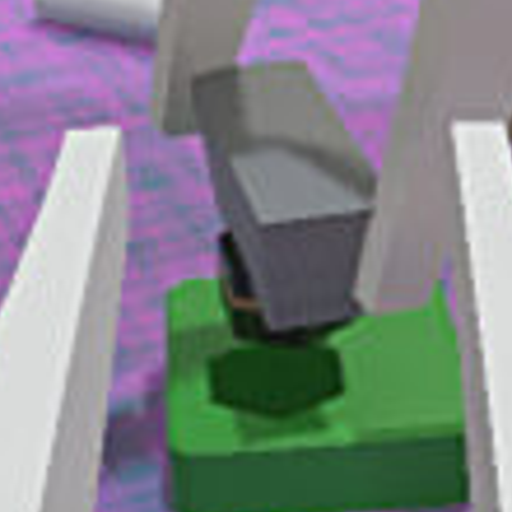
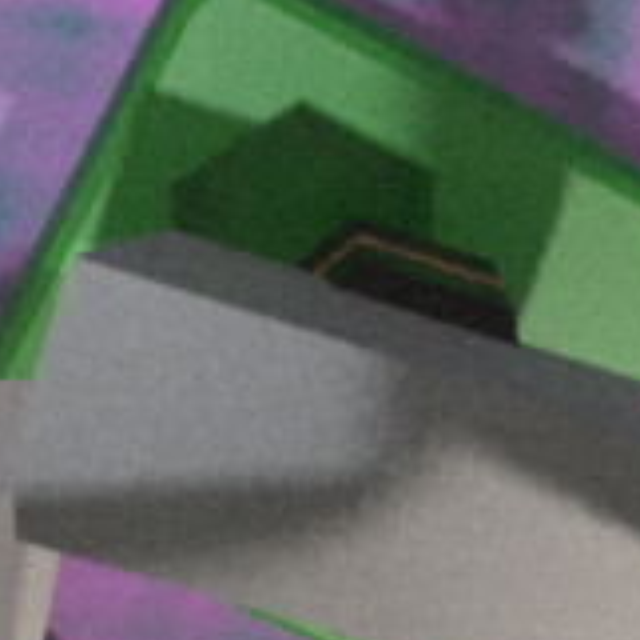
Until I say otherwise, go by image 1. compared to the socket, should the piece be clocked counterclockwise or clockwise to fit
clockwise
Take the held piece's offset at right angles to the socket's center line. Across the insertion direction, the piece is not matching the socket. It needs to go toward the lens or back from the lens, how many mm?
Toward the lens, 8.3 mm.
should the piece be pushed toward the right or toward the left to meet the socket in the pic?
toward the left
